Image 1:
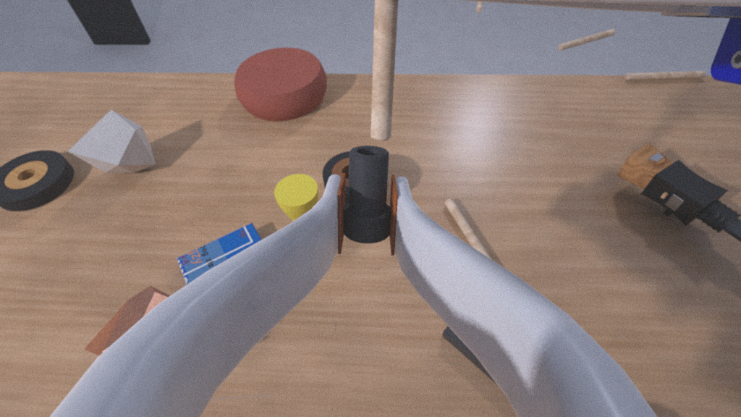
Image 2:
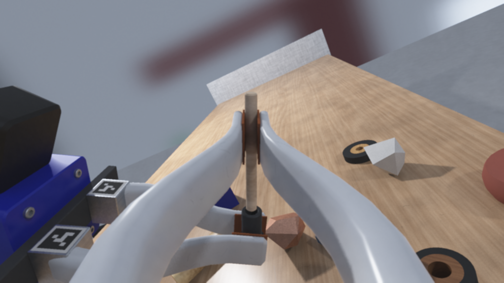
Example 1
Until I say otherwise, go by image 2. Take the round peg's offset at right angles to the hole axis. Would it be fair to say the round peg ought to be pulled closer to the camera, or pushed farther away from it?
pushed

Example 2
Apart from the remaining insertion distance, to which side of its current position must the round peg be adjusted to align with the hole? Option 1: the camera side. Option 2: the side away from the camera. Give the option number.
2
